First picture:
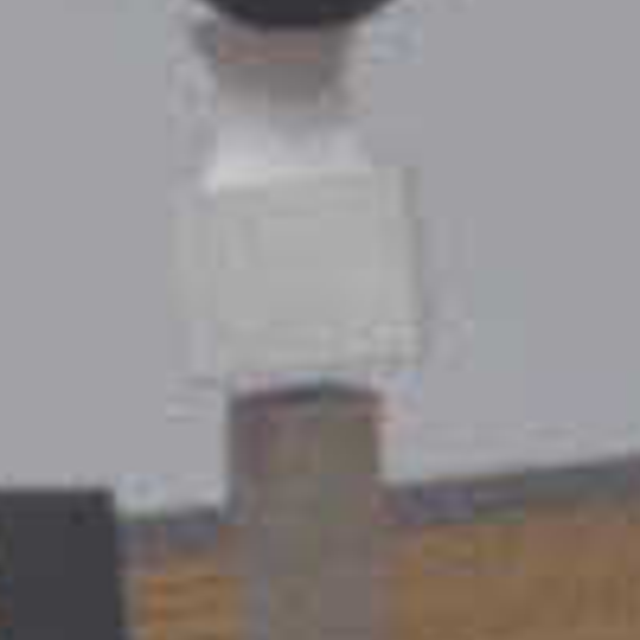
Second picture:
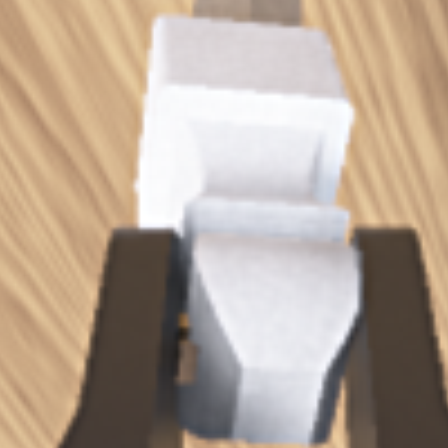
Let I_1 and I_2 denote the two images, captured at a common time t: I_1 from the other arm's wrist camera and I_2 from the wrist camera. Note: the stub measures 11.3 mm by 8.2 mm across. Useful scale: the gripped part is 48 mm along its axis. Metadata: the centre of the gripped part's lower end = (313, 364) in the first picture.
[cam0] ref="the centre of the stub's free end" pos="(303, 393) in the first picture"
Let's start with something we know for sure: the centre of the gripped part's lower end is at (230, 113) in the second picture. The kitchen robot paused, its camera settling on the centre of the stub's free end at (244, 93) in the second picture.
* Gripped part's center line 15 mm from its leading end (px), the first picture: (295, 196)
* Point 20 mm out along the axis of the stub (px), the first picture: (298, 170)
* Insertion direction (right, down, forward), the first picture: [0.05, 0.97, 0.24]
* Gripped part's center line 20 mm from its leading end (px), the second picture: (245, 211)
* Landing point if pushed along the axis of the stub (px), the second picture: (231, 99)
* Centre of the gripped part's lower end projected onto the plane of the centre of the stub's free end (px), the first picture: (313, 395)

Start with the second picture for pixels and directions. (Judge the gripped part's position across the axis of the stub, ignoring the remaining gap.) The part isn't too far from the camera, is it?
Yes, it is.

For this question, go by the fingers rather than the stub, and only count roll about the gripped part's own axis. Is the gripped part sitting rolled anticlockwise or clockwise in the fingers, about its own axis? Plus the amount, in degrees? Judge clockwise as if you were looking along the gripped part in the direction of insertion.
Clockwise, 8 deg

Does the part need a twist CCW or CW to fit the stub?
It needs a 39° twist CCW.

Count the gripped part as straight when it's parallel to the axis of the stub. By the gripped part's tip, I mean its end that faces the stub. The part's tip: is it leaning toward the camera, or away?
away

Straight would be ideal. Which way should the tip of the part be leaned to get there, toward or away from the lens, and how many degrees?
Toward the lens, 5°

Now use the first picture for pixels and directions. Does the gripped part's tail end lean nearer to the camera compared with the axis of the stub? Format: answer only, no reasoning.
No

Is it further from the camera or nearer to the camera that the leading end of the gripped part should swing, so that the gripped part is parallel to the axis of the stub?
Further

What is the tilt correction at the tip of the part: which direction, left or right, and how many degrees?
Left, 5°

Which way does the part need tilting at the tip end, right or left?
Left
